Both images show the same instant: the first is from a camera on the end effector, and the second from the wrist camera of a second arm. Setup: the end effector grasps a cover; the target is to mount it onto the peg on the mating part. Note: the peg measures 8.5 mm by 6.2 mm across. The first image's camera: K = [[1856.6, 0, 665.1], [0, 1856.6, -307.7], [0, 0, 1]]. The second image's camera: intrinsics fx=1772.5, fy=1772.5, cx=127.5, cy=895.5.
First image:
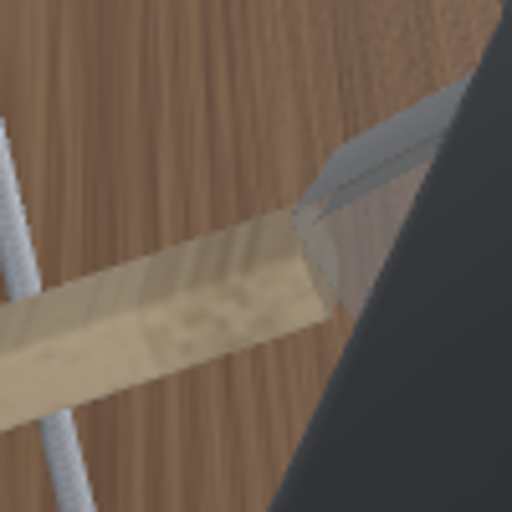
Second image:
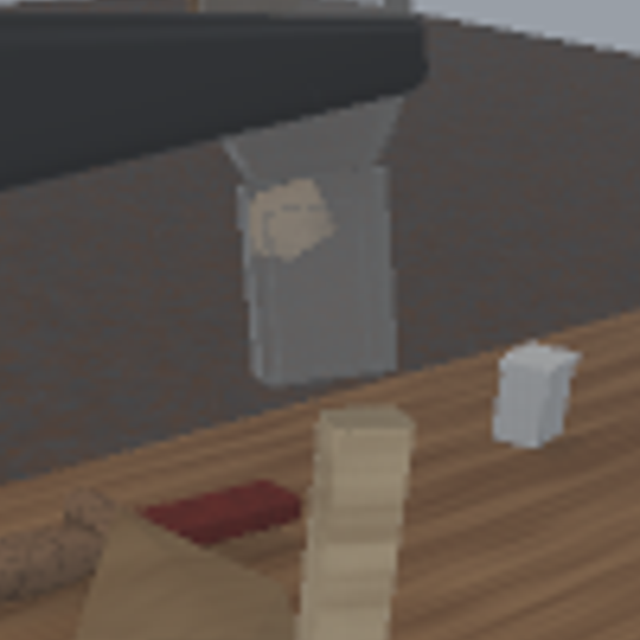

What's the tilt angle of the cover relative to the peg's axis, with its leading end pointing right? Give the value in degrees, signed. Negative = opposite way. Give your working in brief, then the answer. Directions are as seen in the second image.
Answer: Leading end at (324, 373)
30 mm back along its center line: (299, 37)
If it were straight, that would be at (358, 38)
The difference has a component of 60.5 px left
At about 11.1 px/mm, that's 60.5 / 11.1 = 5.5 mm
Its back end leans asin(5.5 / 30) = 11° that way, so its leading end points right
=> +11

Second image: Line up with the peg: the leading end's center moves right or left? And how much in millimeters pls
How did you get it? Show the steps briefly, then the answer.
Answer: Leading end at (324, 373), peg at (366, 418)
Gap along the axis ≈ 3.7 mm
Pushed straight on, it lands at (320, 410)
Its miss has a component of 46.7 px left
Scale that way ≈ 10.13 px/mm
Offset = 46.7 / 10.13 = 4.6 mm
=> 4.6 mm right

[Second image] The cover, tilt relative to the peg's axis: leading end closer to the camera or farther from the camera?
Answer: closer

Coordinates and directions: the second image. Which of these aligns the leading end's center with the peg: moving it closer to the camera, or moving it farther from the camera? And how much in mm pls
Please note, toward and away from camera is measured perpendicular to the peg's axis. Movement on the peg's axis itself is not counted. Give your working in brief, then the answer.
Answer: The second image: leading end at (324, 373), peg at (366, 418)
The first image: leading end at (351, 241), peg at (320, 258)
Let g be the gap along the axis, d the offset away from the second image's camera, and s the offset to the right in the second image
s ≈ -4.6 mm
In the second image it looks 3.8 mm out along the axis: 0.95 g + 0.32 d = 3.8
In the first image it looks -0.4 mm across the axis (down is positive): -0.99 d - 0.14 s = -0.4
Solving: g = 3.6 mm, d = 1.1 mm
=> 1.1 mm closer

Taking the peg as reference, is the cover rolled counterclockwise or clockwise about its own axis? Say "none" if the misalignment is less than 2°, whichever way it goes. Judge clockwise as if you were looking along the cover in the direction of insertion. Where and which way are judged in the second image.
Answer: clockwise

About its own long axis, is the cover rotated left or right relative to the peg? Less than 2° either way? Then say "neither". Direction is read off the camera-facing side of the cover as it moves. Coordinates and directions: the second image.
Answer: left

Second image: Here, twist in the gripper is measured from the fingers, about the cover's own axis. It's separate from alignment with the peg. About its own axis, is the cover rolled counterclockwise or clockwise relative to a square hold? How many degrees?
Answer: 11° clockwise
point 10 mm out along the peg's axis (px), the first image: (446, 214)
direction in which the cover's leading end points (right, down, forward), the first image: [-0.85, 0.50, 0.17]
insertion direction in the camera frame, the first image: [-0.95, 0.32, 0.00]
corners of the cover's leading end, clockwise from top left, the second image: (253, 376), (380, 360), (399, 371), (265, 388)
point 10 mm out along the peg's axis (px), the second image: (378, 315)
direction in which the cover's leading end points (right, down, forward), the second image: [0.12, 0.92, 0.38]
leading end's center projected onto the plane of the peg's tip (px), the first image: (302, 258)
